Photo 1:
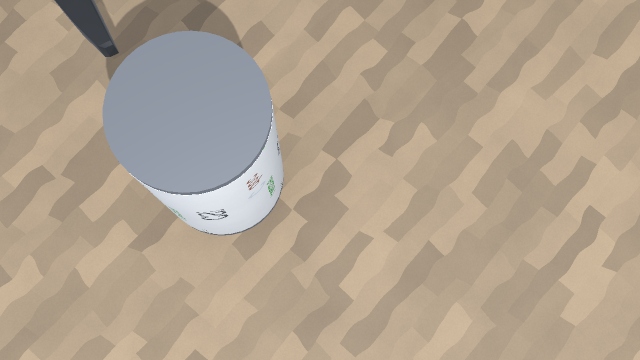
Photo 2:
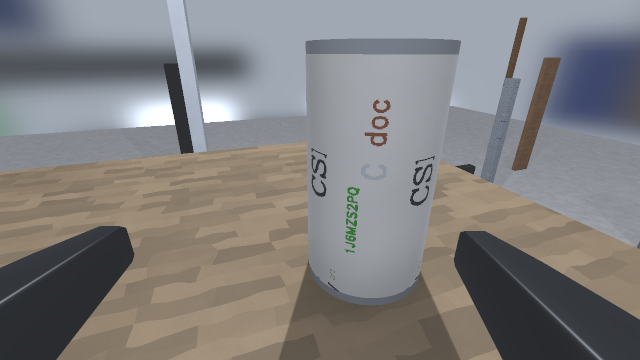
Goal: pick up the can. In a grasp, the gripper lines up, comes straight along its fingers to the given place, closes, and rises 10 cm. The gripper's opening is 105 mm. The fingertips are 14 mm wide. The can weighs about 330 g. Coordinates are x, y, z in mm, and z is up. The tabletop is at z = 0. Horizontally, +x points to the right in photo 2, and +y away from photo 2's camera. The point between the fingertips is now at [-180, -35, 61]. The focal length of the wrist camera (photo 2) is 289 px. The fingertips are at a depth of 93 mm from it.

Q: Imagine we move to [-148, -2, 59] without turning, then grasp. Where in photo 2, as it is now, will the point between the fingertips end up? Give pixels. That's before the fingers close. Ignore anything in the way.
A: [374, 200]

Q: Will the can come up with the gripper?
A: No.

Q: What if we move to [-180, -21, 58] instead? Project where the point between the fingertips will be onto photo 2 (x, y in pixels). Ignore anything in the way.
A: [295, 226]

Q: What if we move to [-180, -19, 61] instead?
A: [296, 217]

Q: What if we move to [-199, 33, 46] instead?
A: [271, 191]
